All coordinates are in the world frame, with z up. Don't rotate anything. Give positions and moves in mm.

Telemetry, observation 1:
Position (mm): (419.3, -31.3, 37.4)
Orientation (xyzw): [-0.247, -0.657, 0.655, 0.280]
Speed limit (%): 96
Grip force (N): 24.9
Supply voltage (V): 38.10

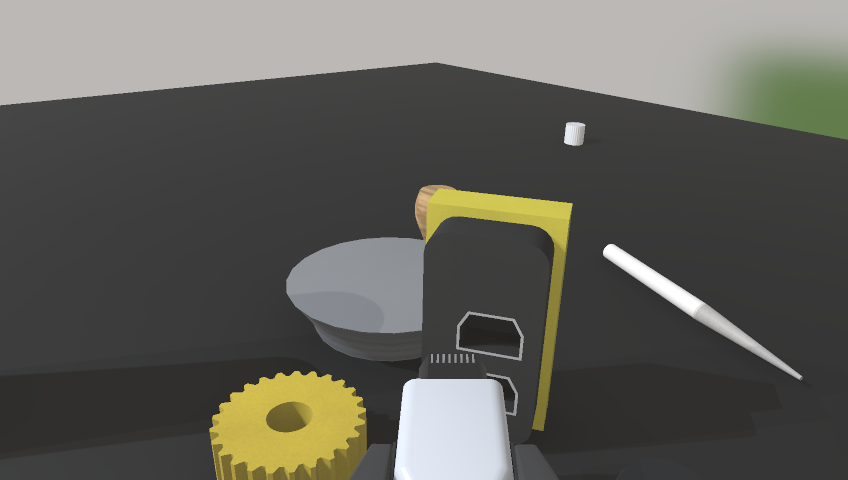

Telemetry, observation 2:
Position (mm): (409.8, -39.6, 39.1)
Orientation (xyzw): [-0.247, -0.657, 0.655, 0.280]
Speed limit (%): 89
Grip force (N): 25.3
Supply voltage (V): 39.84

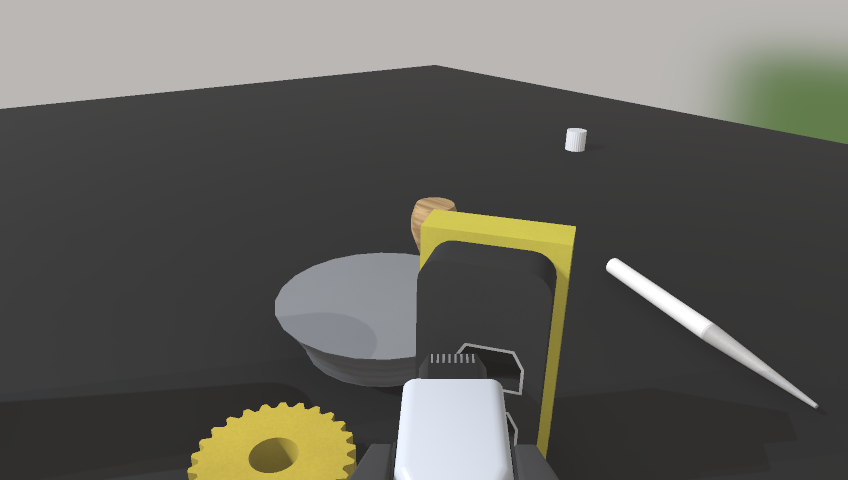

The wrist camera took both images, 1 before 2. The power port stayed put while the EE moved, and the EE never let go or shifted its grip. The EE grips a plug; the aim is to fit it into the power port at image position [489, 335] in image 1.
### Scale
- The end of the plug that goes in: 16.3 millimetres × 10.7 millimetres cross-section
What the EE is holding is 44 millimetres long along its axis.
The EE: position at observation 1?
(419.3, -31.3, 37.4)
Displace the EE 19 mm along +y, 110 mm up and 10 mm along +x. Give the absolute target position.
(419.8, -20.6, 149.1)
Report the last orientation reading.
[-0.247, -0.657, 0.655, 0.280]
